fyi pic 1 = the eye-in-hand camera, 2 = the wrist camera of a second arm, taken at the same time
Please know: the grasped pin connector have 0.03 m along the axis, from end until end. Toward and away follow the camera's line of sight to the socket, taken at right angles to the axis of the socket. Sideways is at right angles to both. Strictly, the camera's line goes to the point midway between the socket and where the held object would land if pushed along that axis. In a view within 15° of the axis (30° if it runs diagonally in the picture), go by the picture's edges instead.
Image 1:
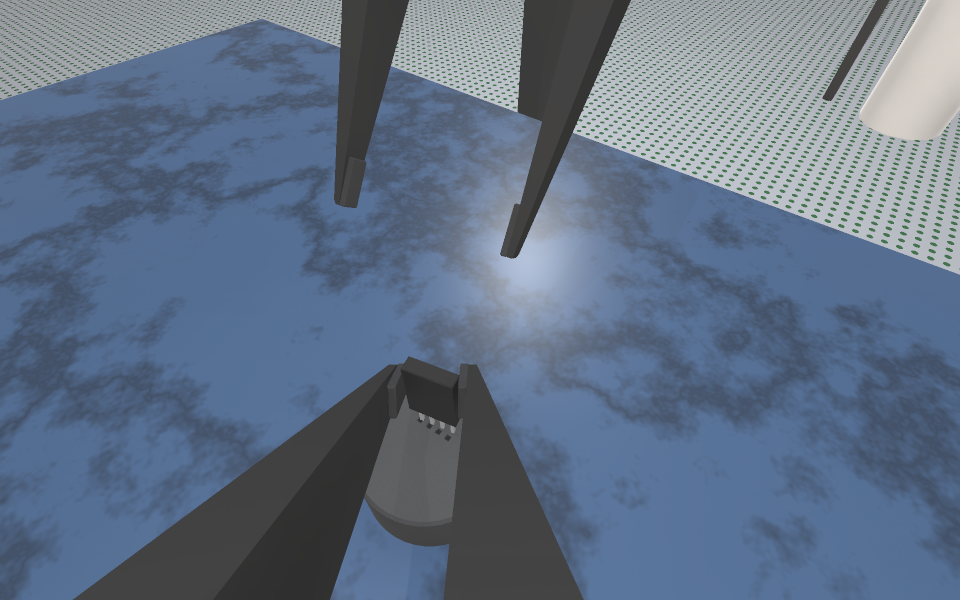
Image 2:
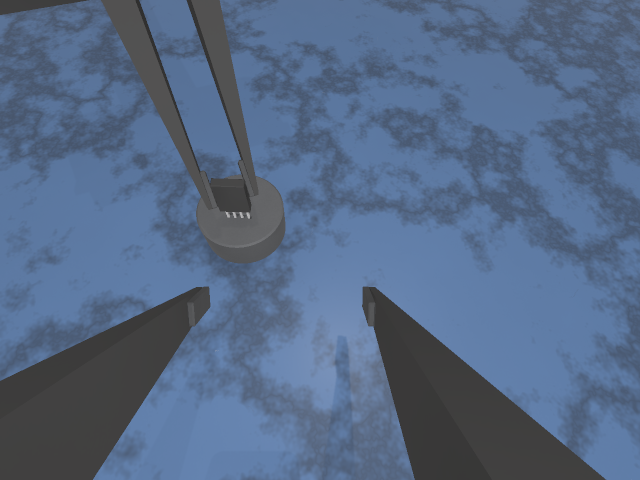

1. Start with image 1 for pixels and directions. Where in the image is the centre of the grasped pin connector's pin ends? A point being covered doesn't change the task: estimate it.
(437, 425)
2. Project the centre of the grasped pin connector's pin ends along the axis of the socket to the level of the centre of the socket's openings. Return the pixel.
(437, 425)
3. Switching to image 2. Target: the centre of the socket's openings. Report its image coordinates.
(240, 215)
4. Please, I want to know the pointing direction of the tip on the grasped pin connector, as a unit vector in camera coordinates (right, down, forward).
[-0.04, 0.46, 0.89]
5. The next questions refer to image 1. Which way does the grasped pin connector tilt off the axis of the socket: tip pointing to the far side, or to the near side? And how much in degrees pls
0°
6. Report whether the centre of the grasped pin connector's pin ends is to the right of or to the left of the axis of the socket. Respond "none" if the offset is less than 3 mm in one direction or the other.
none
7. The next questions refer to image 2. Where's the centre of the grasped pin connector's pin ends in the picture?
(238, 217)
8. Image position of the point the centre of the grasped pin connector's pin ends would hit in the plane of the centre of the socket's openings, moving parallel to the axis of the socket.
(239, 217)
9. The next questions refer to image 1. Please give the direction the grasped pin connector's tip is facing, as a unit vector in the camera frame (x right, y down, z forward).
[0.00, 0.66, 0.75]
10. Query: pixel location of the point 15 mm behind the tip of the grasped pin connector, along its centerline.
(434, 400)
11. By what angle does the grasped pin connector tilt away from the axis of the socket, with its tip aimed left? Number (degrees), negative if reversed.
0
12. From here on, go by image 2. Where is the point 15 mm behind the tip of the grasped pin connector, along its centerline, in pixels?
(233, 201)
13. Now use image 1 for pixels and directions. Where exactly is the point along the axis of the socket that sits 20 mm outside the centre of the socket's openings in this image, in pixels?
(428, 395)
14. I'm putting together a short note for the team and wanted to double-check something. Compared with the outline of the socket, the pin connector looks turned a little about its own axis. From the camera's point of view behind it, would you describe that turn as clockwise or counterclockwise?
Counterclockwise
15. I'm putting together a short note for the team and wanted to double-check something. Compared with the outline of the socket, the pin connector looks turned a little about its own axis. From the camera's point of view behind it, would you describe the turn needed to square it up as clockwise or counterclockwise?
Clockwise
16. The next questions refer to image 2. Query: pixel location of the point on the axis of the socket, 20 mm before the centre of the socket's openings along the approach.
(233, 193)
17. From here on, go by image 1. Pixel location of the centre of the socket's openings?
(433, 428)
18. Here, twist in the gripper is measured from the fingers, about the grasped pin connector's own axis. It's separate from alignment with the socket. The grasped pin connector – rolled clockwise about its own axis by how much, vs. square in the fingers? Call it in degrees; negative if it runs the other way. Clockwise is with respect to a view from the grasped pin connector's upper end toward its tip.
+23
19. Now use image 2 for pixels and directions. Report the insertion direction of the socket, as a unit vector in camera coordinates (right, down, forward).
[-0.04, 0.46, 0.89]
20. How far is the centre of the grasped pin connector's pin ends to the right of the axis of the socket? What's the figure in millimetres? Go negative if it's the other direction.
-1.1
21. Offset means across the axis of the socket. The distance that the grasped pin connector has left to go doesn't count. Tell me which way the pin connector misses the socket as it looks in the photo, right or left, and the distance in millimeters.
Left, 1.1 millimeters
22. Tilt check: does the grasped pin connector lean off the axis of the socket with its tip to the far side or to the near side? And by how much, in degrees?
0°
